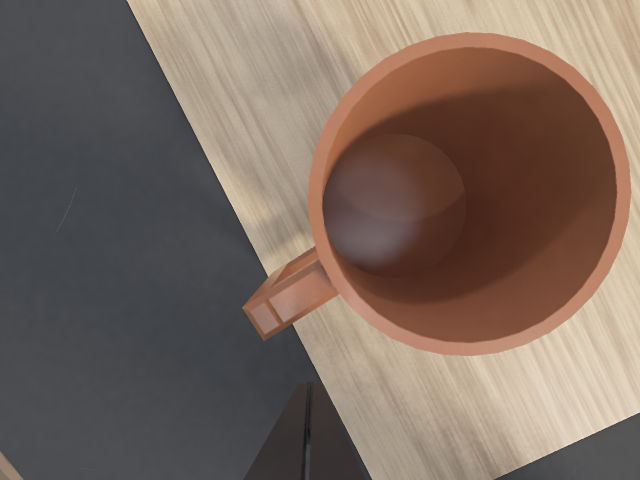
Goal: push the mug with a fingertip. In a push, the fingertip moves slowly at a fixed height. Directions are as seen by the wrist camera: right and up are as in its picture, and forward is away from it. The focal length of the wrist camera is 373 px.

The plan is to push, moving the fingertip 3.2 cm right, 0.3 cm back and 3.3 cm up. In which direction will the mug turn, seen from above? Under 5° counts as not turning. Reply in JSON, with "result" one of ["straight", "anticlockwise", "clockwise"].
{"result": "anticlockwise"}
